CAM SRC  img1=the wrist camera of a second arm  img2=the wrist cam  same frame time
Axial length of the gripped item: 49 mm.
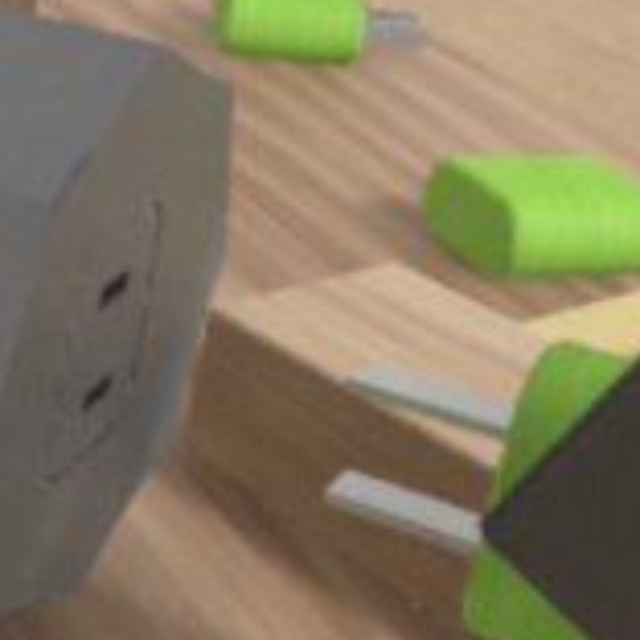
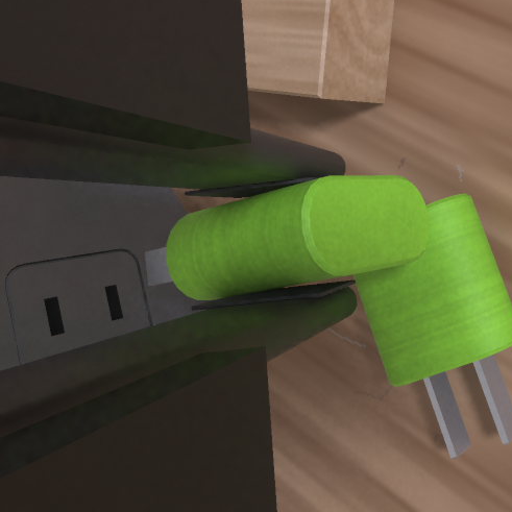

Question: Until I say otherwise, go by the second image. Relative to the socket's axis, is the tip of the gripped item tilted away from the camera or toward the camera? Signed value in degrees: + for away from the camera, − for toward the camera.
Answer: +3
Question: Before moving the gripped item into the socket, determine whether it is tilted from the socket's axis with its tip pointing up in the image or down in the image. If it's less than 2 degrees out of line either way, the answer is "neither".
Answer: up
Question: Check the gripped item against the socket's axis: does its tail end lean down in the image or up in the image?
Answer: down
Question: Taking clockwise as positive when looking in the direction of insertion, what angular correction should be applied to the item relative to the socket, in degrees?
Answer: -3°
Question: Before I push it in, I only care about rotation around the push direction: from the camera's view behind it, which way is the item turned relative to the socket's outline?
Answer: Clockwise
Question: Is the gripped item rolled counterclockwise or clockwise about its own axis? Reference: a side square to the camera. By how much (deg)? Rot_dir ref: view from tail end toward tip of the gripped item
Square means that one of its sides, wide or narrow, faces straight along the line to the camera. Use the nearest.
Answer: clockwise, 4 degrees
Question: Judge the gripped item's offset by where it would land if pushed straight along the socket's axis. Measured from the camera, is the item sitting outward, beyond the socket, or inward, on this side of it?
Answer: Outward
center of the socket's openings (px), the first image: (105,342)
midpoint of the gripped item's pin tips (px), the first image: (344,430)
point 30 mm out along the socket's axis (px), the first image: (372,428)
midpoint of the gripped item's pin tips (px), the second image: (179,264)
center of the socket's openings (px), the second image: (85,309)
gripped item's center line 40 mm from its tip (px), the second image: (333,230)
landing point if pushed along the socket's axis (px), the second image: (93,296)
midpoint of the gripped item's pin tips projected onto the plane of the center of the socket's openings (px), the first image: (110,353)
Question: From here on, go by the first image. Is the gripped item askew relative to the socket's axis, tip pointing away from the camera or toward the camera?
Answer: away
